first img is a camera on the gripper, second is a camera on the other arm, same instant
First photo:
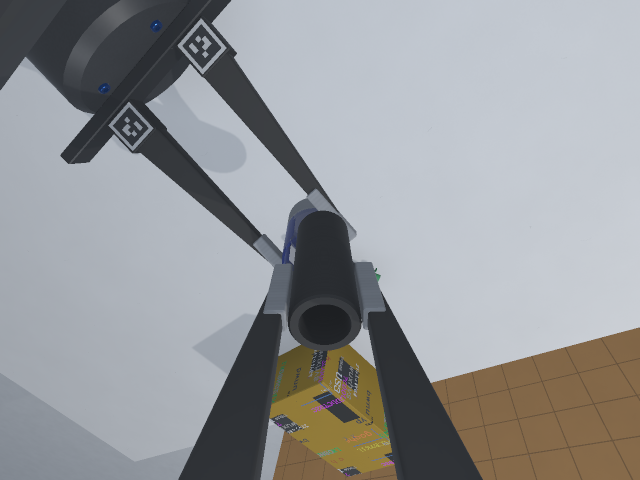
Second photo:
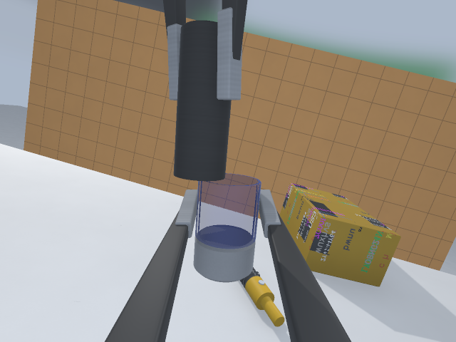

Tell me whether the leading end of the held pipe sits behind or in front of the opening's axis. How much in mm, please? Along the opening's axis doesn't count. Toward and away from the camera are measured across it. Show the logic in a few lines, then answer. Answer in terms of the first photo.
The first photo: tip at [322, 233], opening at [313, 261]
The second photo: tip at [199, 175], opening at [229, 178]
Let g be the gap along the axis, d the offset away from the first photo's camera, and s the offset to the right in the first photo
s ≈ 4.1 mm
In the first photo it looks -11.9 mm out along the axis: 0.52 g + 0.85 d - 0.02 s = -11.9
In the second photo it looks 0.3 mm out along the axis: 0.98 g + 0.15 d + 0.13 s = 0.3
Solving: g = 2.1 mm, d = -15.2 mm
Answer: in front, 15.2 mm
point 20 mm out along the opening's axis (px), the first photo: [312, 286]
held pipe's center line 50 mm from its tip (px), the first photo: [324, 308]
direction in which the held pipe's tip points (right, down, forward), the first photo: [0.00, -0.48, 0.88]
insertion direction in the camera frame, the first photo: [0.00, -0.47, 0.88]
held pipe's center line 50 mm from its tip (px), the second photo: [207, 51]
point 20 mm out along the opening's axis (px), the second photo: [233, 135]
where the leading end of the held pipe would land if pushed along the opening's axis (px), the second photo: [199, 180]
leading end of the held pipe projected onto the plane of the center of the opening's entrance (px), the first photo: [322, 231]
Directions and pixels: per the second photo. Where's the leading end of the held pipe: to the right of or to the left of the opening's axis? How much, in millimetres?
left, 13.5 mm
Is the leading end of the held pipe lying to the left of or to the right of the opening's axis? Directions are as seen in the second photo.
left
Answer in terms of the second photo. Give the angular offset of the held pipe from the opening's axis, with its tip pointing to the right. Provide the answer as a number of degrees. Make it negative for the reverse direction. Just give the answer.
0
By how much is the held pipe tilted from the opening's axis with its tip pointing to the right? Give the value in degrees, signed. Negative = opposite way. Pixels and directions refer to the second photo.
0
